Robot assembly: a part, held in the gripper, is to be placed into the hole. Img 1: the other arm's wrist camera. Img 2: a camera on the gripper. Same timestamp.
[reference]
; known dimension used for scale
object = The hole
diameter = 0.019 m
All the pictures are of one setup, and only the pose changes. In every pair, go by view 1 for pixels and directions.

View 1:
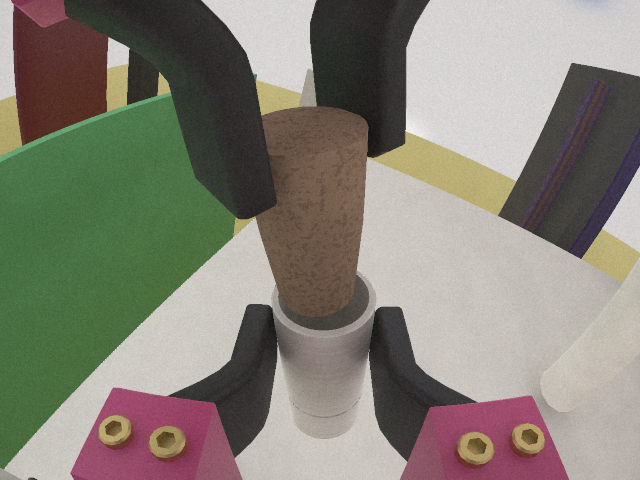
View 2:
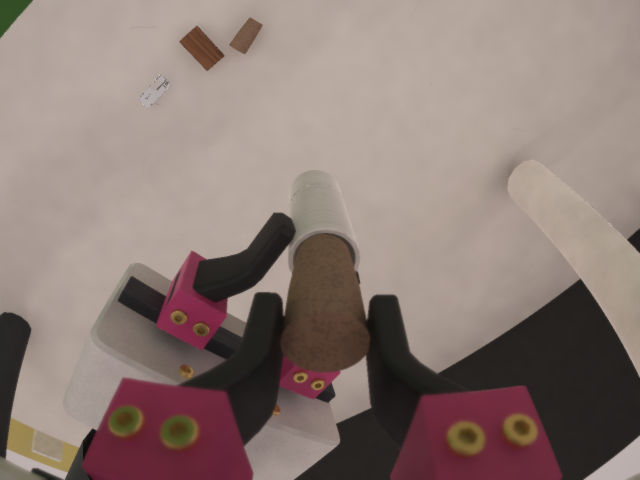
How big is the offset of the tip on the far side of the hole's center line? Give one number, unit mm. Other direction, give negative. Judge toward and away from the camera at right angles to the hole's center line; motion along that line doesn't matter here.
1.3
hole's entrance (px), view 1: (323, 294)
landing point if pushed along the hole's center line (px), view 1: (316, 290)
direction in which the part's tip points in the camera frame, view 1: [0.05, 0.77, 0.64]

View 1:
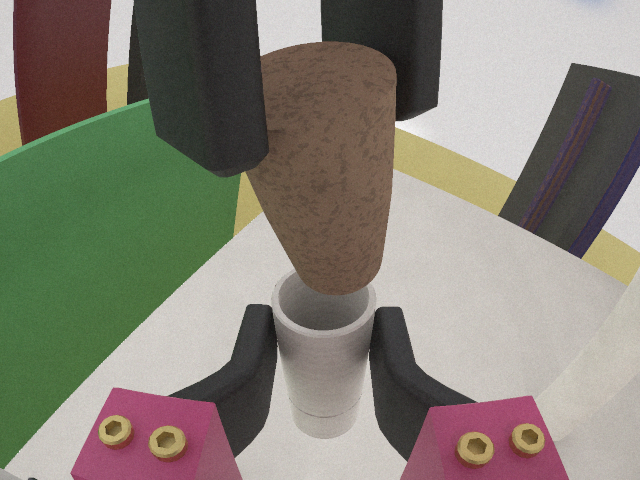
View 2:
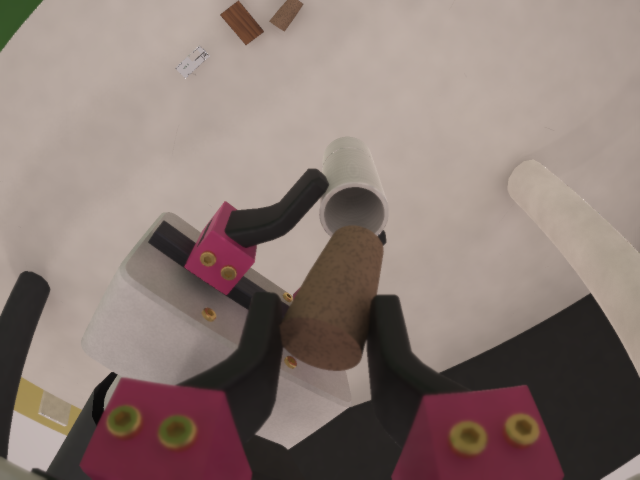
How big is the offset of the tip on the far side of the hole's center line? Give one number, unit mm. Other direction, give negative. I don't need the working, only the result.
-2.8
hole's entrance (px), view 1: (323, 294)
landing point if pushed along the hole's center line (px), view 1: (337, 304)
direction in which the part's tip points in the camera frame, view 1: [0.14, 0.58, 0.80]

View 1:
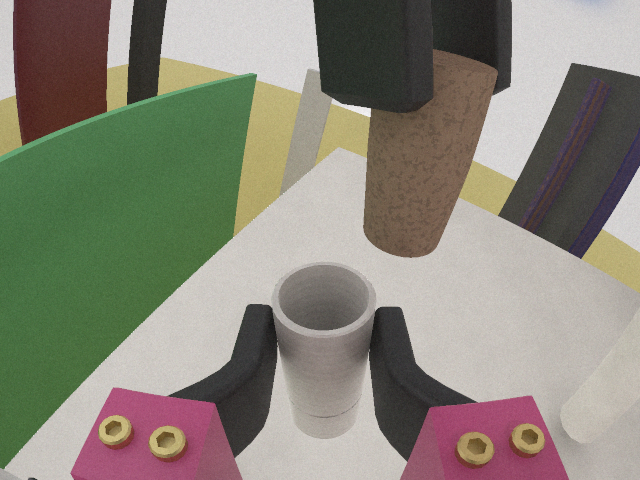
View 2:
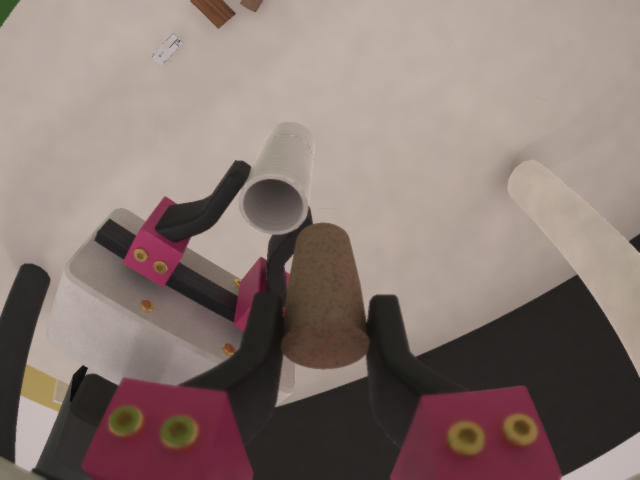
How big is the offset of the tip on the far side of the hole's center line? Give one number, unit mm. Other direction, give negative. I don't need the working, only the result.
7.7
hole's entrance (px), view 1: (323, 294)
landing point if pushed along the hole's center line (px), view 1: (394, 275)
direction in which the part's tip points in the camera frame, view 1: [-0.06, 0.78, 0.63]
